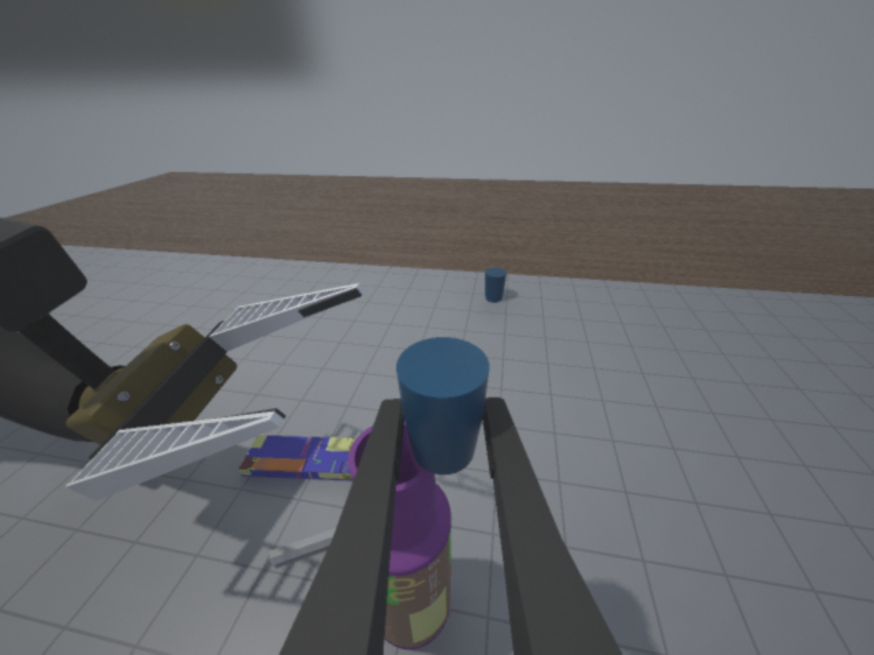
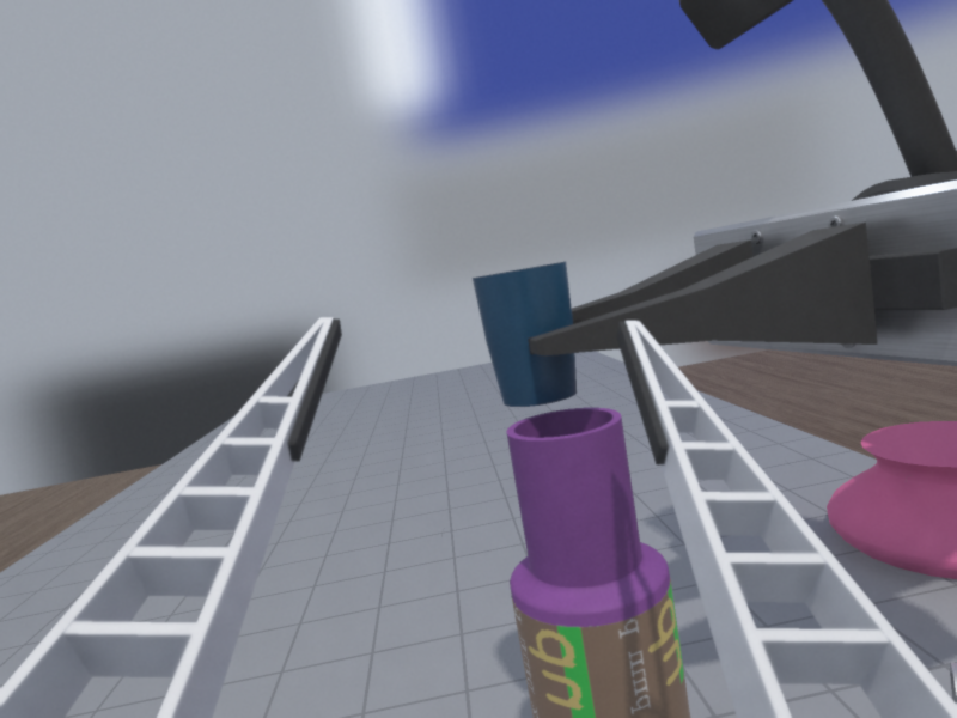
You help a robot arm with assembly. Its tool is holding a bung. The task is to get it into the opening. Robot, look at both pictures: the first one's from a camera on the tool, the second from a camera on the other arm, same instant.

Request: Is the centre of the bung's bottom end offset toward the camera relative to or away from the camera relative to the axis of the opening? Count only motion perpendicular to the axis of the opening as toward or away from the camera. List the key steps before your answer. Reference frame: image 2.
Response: Image 2: leading end at [539, 397], opening at [563, 422]
Image 1: leading end at [443, 447], opening at [391, 452]
Let g be the gap along the axis, d the offset away from image 2's camera, and s the offset to the right in image 2
s ≈ -5.2 mm
In image 2 it looks 8.3 mm out along the axis: 0.97 g + 0.24 d = 8.3
In image 1 it looks 17.9 mm across the axis (right is positive): 0.85 d - 0.53 s = 17.9
Solving: g = 4.1 mm, d = 17.8 mm
Answer: away
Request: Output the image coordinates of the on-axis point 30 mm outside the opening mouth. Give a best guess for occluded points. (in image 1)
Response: [383, 391]
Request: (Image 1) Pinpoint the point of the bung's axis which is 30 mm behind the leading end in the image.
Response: [442, 383]
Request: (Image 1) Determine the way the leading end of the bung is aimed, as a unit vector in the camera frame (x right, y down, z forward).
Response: [0.02, 0.83, 0.56]
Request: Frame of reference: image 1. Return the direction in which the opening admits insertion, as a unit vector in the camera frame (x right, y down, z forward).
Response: [0.02, 0.83, 0.56]
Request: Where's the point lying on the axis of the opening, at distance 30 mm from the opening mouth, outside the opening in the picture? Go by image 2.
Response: [544, 311]
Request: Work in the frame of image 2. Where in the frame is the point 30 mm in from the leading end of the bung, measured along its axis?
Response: [523, 296]
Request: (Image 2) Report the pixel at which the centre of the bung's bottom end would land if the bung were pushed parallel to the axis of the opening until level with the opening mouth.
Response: [542, 410]
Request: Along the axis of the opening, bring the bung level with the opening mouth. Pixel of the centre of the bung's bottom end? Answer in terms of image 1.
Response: [443, 454]
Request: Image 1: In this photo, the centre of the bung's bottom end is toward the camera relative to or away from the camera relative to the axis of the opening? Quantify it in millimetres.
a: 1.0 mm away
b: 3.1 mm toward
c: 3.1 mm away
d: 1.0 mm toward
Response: b
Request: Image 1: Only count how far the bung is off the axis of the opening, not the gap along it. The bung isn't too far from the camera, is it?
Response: No, it isn't.
